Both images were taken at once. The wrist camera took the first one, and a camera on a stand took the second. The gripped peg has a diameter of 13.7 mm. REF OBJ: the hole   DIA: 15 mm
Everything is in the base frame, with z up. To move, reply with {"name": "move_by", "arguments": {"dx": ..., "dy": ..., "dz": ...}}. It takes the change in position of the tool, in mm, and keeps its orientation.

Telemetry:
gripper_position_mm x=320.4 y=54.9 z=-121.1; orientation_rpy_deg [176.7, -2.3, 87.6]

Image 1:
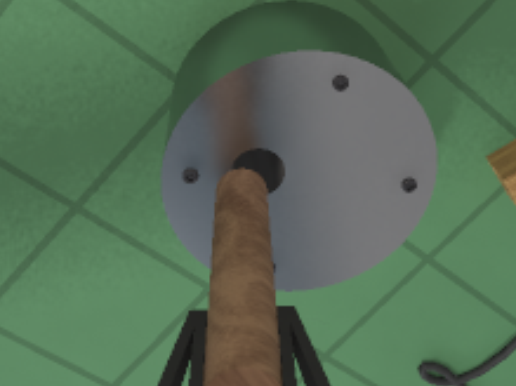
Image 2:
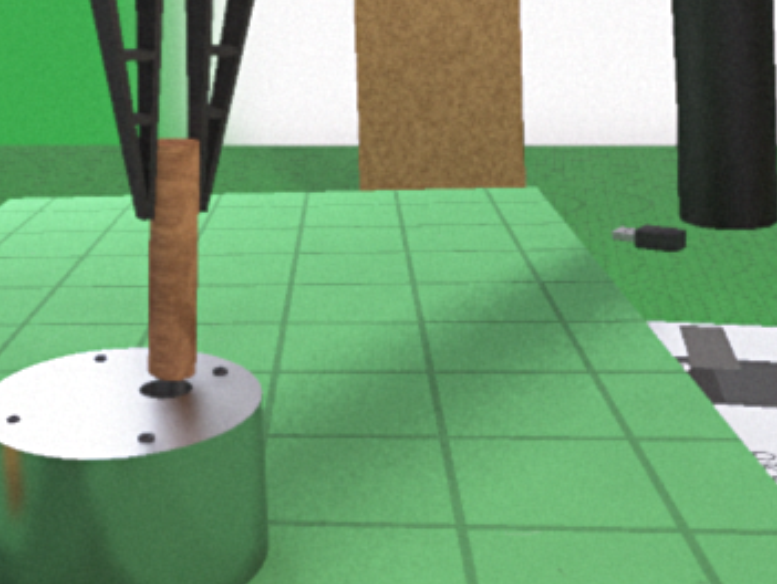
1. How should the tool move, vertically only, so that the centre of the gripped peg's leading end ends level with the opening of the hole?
{"name": "move_by", "arguments": {"dx": 0.0, "dy": 0.0, "dz": -2.8}}
